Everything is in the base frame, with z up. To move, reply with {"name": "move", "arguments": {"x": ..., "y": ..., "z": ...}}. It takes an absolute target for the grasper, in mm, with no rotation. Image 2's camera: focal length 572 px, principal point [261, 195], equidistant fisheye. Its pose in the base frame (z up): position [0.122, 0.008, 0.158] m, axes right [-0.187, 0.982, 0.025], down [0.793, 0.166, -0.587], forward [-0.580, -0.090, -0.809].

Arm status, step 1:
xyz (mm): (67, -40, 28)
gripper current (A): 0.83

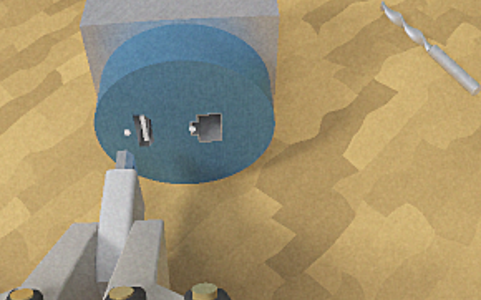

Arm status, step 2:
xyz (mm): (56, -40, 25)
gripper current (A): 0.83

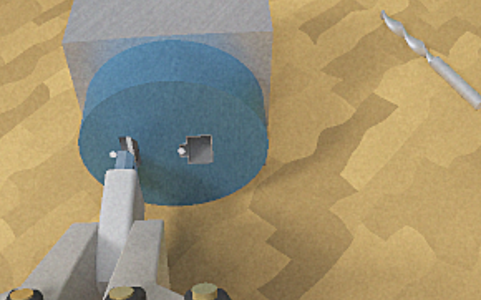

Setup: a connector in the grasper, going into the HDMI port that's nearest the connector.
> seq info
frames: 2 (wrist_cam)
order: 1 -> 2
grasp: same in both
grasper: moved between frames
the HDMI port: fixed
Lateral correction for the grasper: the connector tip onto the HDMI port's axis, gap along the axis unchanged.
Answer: {"name": "move", "arguments": {"x": 56, "y": -39, "z": 28}}
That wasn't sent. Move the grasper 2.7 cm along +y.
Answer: {"name": "move", "arguments": {"x": 56, "y": -13, "z": 25}}
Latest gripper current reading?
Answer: 0.83 A
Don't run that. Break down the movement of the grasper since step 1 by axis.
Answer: (-11, 0, -3)
